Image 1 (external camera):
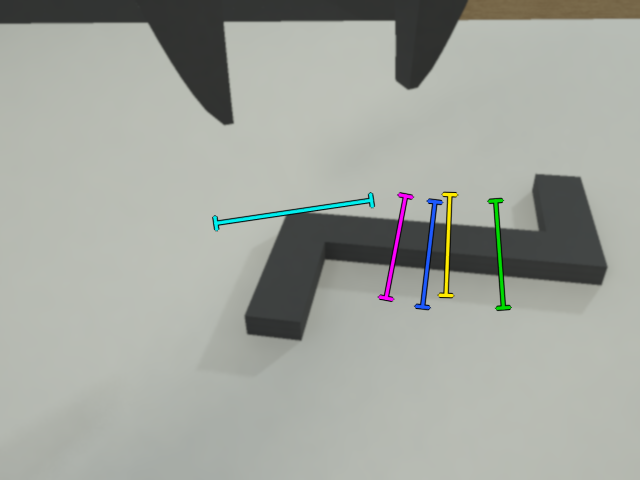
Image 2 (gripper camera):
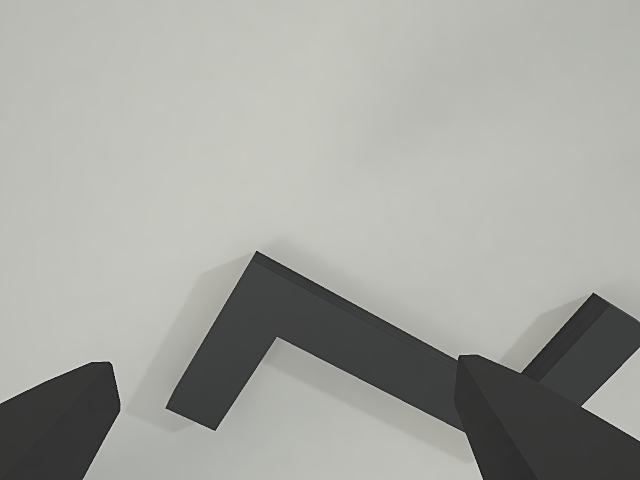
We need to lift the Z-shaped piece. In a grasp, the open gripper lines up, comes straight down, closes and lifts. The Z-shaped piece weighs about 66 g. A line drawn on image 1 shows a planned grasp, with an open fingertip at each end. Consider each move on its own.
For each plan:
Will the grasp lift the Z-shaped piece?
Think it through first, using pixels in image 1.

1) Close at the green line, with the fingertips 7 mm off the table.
Open fingertips: [503, 307] and [495, 200]
Way in: clear.
The fingers overlap it by 5 mm from their tips.
Width at the pads: 23 mm
Once gripped, the pads press on it head-on.
Weight: about 66 g
Center of mass: [434, 245], 31 mm horizontally from the middle of where it's gripped
The pads can hold that.
Answer: Yes

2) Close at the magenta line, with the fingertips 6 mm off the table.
Open fingertips: [386, 298] and [405, 196]
Way in: clear.
The fingers overlap it by 5 mm from their tips.
Width at the pads: 24 mm
Once gripped, the pads press on it head-on.
Weight: about 66 g
Center of mass: [434, 245], 18 mm horizontally from the middle of where it's gripped
The pads can hold that.
Answer: Yes
